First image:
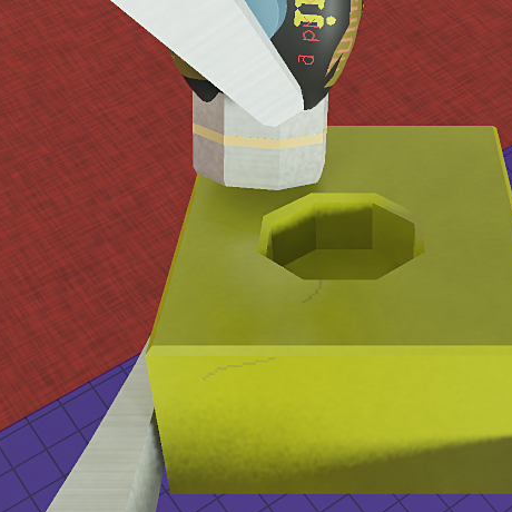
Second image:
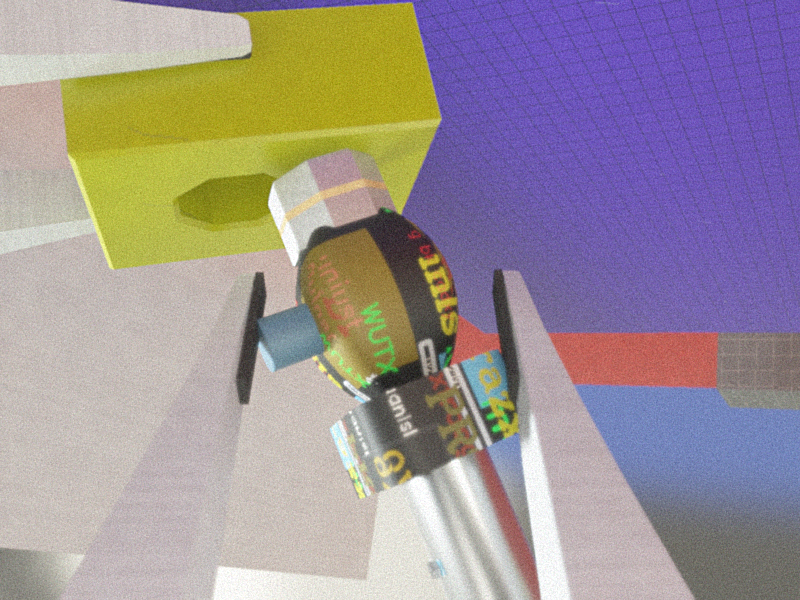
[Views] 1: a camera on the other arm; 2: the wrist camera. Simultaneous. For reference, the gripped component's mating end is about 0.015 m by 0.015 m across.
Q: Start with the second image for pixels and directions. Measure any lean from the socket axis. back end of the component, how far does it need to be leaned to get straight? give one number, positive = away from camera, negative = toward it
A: -6°

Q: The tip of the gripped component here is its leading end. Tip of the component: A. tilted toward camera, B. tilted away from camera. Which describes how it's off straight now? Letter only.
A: A

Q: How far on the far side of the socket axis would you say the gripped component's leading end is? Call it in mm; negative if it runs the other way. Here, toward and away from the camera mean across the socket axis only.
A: -8.6

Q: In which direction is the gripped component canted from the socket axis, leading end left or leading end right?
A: left
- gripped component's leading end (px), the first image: (260, 170)
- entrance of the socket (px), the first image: (341, 233)
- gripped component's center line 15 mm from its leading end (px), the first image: (263, 42)
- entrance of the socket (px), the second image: (236, 204)
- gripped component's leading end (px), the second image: (318, 176)
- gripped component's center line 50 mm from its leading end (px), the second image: (461, 512)
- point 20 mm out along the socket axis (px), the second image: (257, 330)
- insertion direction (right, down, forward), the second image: [-0.20, -0.93, 0.29]
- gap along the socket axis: 1.9 mm
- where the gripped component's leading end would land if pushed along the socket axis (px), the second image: (316, 164)
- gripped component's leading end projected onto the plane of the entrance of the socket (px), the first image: (261, 184)

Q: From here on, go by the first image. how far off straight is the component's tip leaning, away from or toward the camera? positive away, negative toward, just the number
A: -12°
